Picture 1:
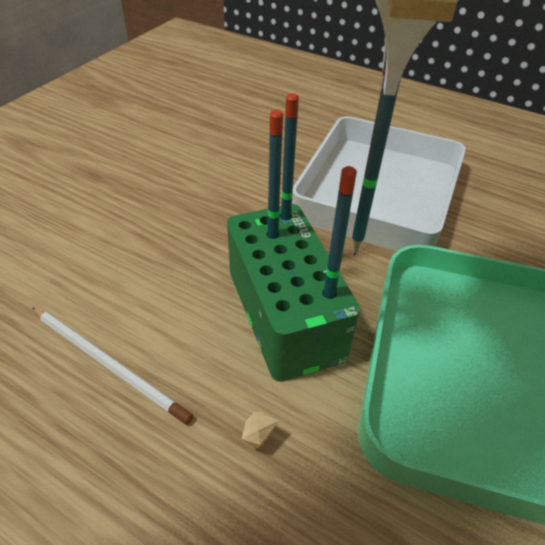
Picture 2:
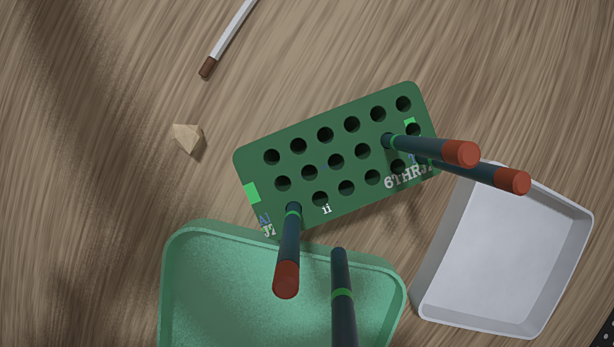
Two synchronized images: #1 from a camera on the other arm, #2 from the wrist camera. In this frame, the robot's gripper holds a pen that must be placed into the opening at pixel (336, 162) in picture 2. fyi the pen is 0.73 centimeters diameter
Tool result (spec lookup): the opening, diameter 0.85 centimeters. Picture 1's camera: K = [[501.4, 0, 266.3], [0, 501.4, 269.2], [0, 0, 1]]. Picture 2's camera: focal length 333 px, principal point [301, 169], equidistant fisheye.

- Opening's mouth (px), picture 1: [288, 264]
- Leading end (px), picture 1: [354, 256]
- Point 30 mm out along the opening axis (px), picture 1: [291, 228]
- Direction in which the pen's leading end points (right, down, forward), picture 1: [0.00, 0.63, 0.78]
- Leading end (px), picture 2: [337, 241]
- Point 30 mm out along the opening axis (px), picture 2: [343, 169]
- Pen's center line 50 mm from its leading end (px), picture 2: [341, 287]
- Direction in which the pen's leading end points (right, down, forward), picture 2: [0.07, -0.12, 0.99]
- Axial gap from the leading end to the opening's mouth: 9.6 mm
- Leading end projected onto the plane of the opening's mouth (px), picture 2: [335, 235]
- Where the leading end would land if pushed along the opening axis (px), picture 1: [352, 267]

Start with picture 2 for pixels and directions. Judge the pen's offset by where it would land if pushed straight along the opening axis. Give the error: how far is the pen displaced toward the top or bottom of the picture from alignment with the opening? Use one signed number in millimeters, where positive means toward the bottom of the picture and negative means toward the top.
+38.8 mm

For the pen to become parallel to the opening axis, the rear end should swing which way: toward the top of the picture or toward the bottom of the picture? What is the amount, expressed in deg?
Down, 0.3°

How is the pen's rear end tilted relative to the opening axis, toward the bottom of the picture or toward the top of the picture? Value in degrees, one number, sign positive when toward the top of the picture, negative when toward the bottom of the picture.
0.3

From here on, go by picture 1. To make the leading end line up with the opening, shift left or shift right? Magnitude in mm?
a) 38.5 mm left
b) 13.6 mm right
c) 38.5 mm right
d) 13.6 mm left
a
